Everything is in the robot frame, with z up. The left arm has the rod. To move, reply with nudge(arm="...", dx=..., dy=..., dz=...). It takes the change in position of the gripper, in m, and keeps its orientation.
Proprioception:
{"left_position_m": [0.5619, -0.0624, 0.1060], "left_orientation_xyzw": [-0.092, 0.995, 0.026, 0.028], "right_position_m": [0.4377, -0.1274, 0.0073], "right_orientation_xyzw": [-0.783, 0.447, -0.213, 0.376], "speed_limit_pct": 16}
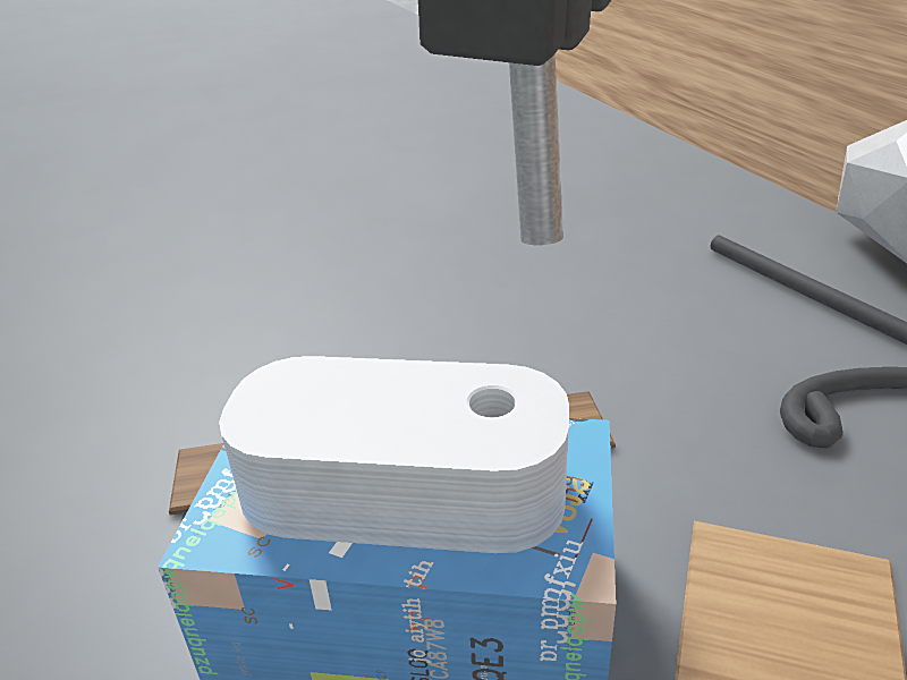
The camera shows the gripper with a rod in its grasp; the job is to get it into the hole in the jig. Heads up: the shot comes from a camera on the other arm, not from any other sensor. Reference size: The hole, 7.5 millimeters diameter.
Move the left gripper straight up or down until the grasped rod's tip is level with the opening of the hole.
nudge(arm="left", dx=0.0000, dy=0.0000, dz=-0.0233)
